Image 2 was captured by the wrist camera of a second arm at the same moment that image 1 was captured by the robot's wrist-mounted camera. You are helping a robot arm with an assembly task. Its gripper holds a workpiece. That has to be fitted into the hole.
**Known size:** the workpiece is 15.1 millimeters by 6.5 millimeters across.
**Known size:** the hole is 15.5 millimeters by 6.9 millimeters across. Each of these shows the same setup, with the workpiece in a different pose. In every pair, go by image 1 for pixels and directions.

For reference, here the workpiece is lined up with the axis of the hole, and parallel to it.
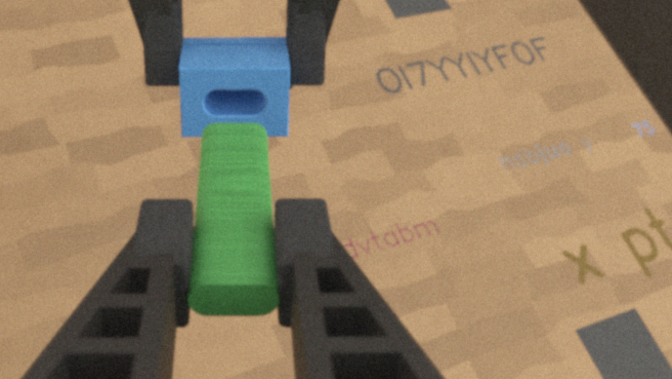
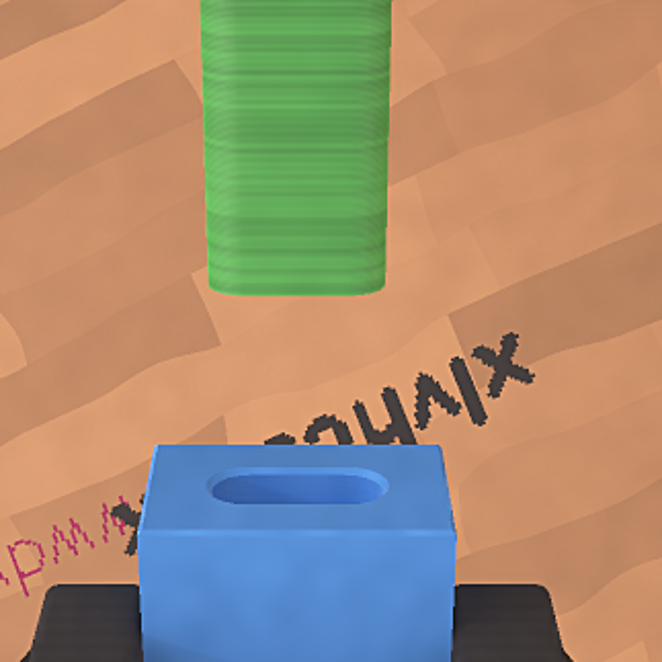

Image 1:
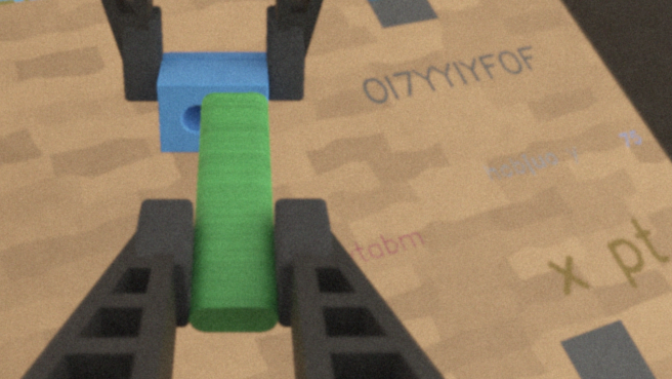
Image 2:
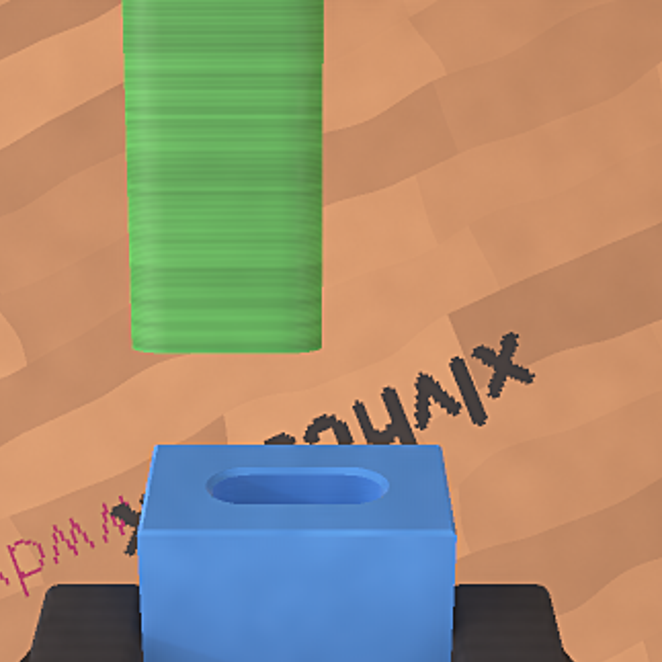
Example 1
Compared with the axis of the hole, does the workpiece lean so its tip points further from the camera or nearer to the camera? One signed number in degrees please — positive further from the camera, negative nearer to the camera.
-11
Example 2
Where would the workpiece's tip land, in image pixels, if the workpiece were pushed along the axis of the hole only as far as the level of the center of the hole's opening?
[234, 75]
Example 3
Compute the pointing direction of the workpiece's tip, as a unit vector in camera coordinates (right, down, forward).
[0.00, -0.65, 0.76]

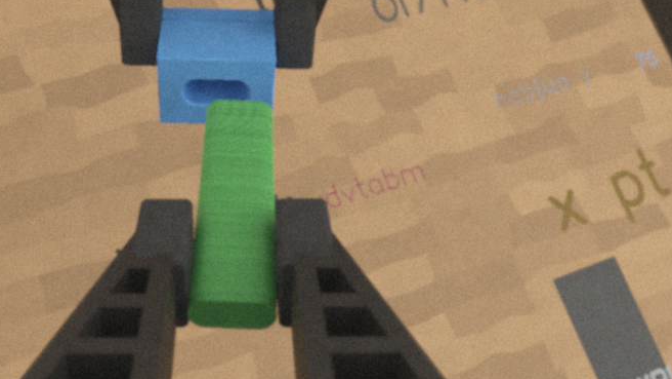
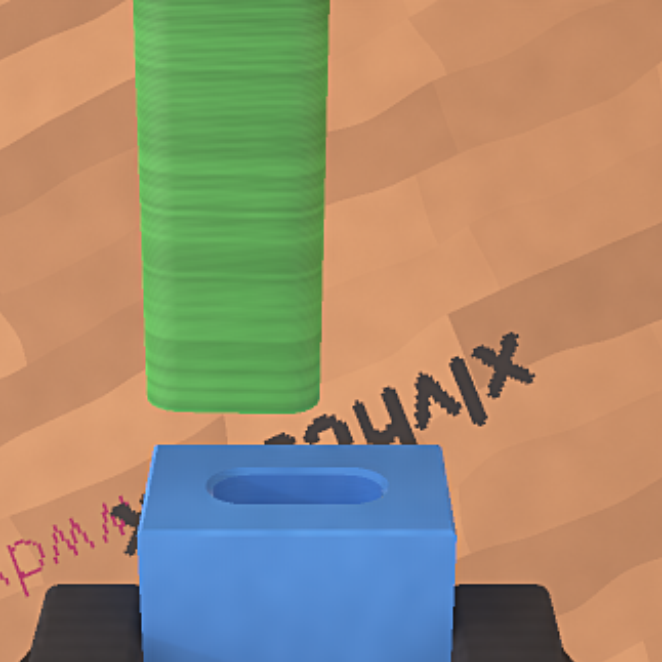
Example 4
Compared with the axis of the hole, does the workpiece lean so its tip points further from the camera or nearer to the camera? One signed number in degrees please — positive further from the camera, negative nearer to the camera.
4
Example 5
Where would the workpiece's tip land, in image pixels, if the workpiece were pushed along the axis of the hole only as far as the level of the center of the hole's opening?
[239, 89]
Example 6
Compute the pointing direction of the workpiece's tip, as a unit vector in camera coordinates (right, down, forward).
[0.02, -0.60, 0.80]
